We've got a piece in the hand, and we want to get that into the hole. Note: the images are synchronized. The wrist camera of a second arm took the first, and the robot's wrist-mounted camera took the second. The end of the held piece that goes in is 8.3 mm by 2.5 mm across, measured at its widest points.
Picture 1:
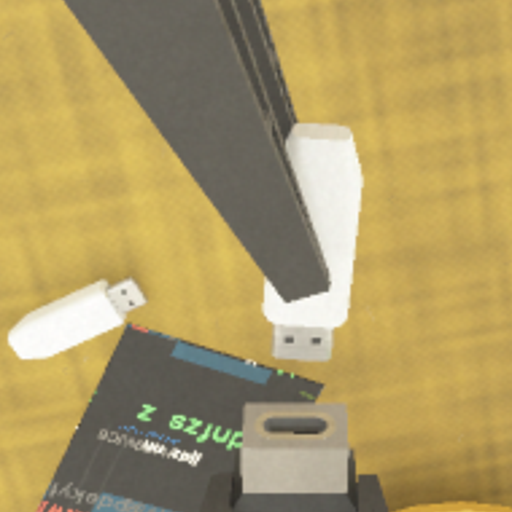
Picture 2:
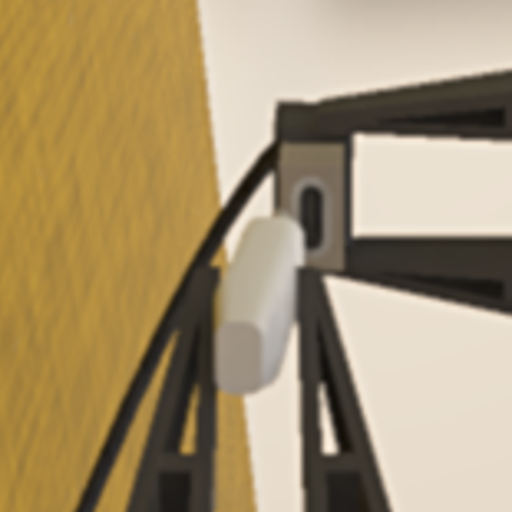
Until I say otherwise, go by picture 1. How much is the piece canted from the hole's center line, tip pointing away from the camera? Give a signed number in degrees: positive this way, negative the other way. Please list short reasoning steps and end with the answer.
If it were straight, the piece would be seen about 50° from end-on
It's seen about 54° from end-on
Its back end leans 54 - 50 = 4° further from the camera, so its tip points nearer to the camera
Answer: -4

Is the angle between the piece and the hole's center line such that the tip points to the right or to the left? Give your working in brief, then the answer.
Tip at (300, 355)
30 mm back along its center line: (319, 158)
If it were straight, that would be at (303, 165)
The difference has a component of 16.3 px to the right
At about 7.94 px/mm, that's 16.3 / 7.94 = 2.1 mm
Its back end leans asin(2.1 / 30) = 4° that way, so its tip points to the left
Answer: Left

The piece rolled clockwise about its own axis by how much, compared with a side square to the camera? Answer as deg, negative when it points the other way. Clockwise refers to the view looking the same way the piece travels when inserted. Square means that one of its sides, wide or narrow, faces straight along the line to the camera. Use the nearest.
-3

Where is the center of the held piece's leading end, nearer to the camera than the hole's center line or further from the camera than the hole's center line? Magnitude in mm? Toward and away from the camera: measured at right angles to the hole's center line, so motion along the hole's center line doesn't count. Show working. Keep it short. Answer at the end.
Picture 1: tip at (300, 355), hole at (295, 425)
Picture 2: tip at (280, 241), hole at (311, 217)
Let g be the gap along the axis, d the offset away from picture 1's camera, and s the offset to the right in picture 1
s ≈ 0.6 mm
In picture 1 it looks 9.0 mm out along the axis: 0.72 g + 0.69 d = 9.0
In picture 2 it looks -3.7 mm across the axis (right is positive): -1.0 d - 0.05 s = -3.7
Solving: g = 9.0 mm, d = 3.7 mm
Answer: 3.7 mm further

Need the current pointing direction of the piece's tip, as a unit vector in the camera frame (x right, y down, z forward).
[-0.09, 0.94, 0.34]

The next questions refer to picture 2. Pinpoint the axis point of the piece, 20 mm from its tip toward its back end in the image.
(258, 304)

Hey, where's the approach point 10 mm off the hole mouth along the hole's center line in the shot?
(309, 250)

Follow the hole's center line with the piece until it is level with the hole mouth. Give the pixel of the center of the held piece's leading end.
(283, 212)

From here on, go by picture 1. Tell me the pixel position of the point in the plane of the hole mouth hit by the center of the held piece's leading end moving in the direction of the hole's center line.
(299, 406)
